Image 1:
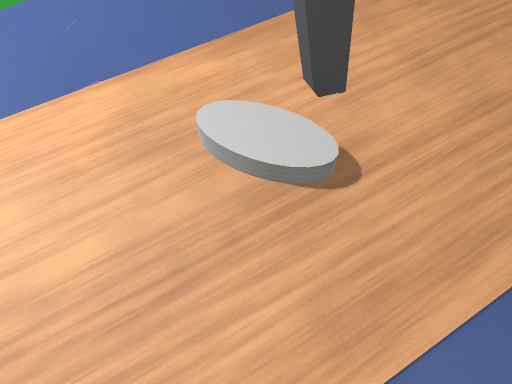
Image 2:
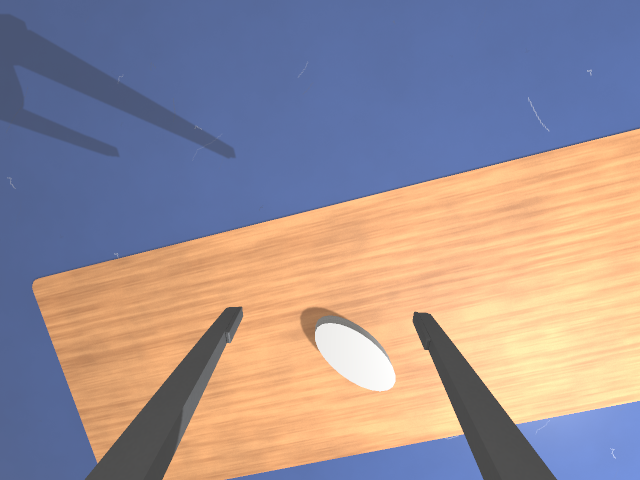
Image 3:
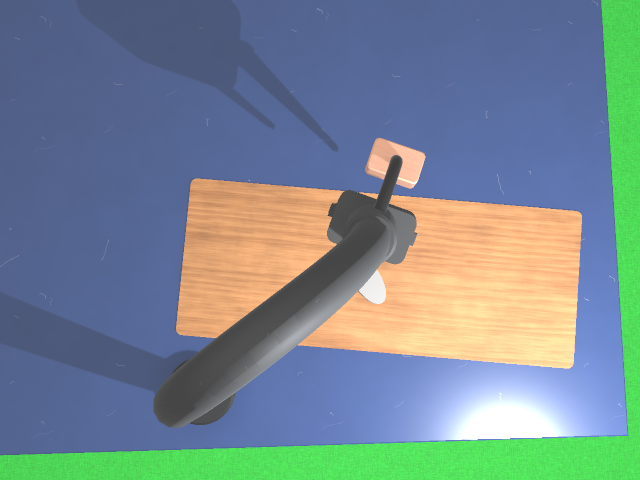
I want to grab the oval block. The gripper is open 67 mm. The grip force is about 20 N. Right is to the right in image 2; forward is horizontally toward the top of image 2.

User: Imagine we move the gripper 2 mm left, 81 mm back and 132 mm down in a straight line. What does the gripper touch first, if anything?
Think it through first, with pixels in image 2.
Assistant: Path of the gripper's tip: (327, 313) to (325, 342)
Height above the table: 113 mm to -19 mm
After 116 mm, a finger hits the oval block at (369, 342).
Answer: The oval block
